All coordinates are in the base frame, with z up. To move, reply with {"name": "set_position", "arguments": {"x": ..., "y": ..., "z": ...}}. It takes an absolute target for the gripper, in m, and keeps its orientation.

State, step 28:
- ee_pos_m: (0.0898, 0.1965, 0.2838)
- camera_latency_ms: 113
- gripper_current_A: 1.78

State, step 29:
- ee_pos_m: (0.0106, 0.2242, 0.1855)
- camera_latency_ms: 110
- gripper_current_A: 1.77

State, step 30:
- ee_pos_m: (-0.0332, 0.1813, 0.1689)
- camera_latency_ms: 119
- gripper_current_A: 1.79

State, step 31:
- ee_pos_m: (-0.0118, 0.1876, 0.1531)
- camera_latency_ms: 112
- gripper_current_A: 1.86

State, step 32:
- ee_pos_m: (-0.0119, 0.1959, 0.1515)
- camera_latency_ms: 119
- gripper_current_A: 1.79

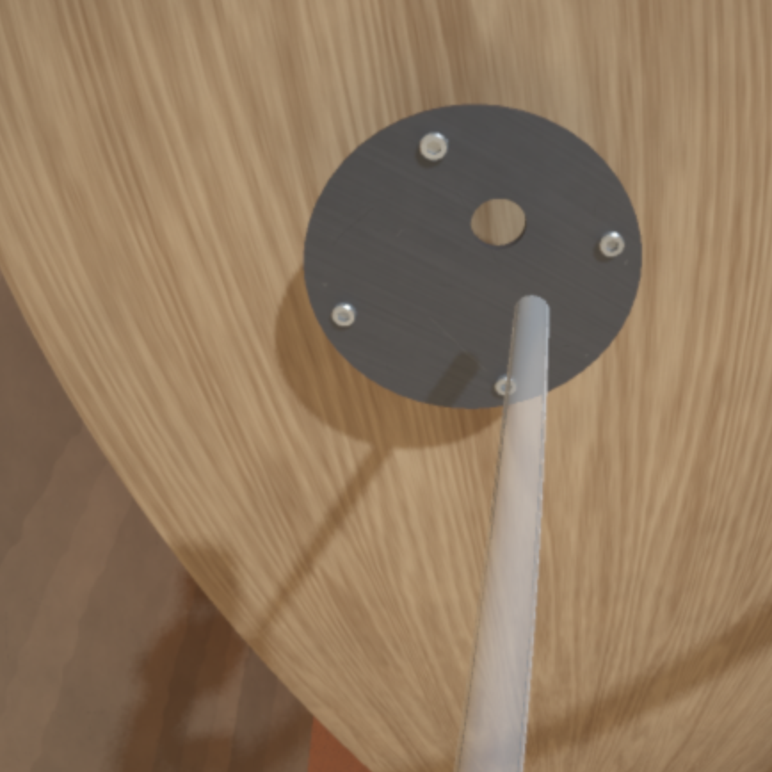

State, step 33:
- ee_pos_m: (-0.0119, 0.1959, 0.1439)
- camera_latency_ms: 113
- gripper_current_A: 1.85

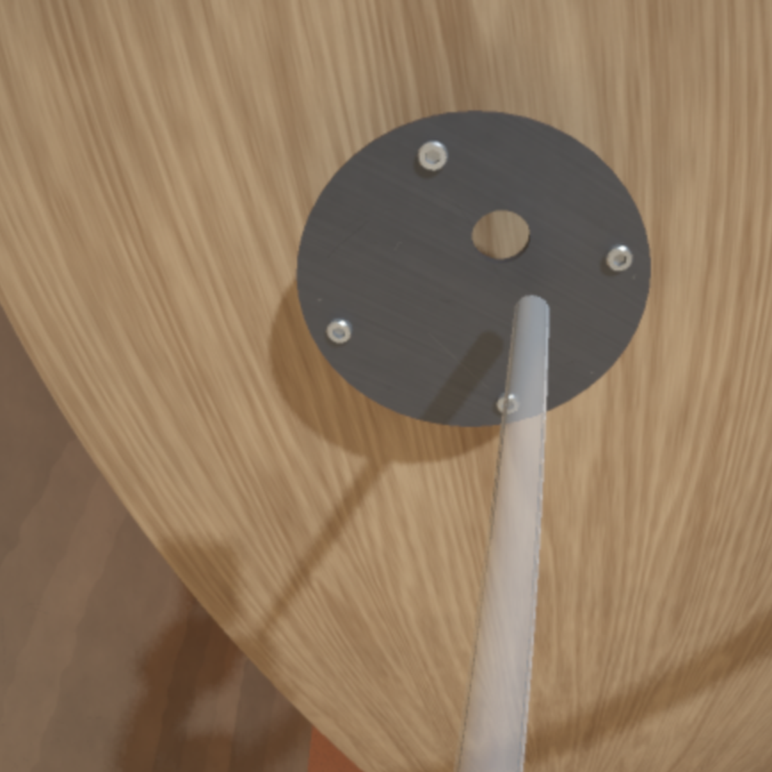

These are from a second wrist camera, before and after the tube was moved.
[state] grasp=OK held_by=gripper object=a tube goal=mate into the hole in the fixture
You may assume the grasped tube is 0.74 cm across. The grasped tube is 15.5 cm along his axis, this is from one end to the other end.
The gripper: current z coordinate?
0.1439
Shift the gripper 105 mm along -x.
{"name": "set_position", "arguments": {"x": -0.1169, "y": 0.1959, "z": 0.1439}}
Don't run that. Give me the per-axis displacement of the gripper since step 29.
(-0.0225, -0.0283, -0.0416)
